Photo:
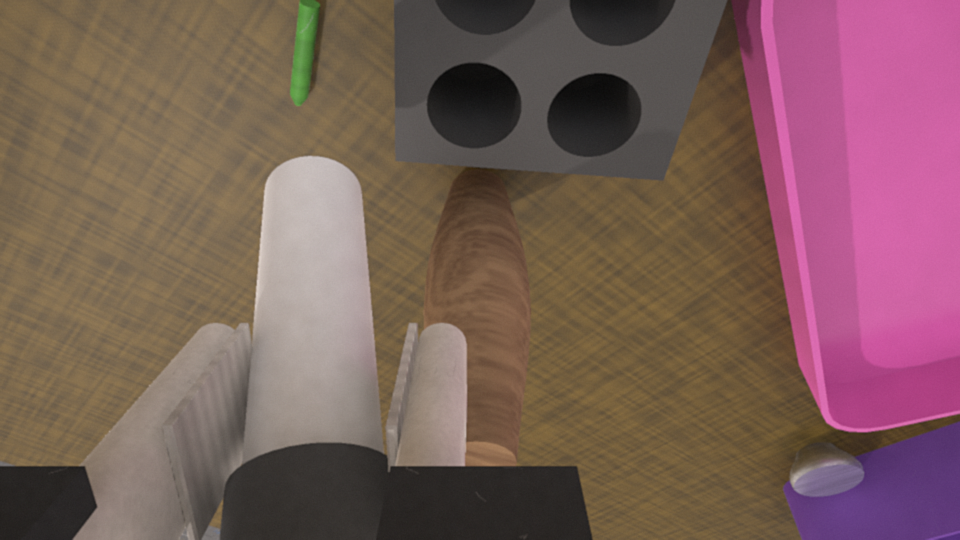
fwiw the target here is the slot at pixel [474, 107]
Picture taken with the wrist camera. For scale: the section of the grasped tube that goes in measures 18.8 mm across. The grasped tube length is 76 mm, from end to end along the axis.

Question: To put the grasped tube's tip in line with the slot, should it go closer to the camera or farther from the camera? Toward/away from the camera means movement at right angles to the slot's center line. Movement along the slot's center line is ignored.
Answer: Closer
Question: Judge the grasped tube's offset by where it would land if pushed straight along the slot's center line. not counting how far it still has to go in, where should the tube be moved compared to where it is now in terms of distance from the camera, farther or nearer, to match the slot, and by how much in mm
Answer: nearer, 13.4 mm
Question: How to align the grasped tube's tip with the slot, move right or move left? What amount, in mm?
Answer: Right, 30.0 mm
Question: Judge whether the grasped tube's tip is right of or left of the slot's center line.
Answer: Left
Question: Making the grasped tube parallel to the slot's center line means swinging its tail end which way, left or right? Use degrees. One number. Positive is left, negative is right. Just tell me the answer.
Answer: 11
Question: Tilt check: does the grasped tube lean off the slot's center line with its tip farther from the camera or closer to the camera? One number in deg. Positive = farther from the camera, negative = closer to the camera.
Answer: 0
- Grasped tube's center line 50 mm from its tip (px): x=314, y=404
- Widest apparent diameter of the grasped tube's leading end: 87 px
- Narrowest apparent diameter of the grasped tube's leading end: 66 px
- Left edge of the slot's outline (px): x=427, y=97
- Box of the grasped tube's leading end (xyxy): [270, 157, 356, 223]
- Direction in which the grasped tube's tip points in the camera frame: [-0.18, -0.71, 0.68]
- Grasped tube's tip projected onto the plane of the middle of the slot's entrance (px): x=333, y=131
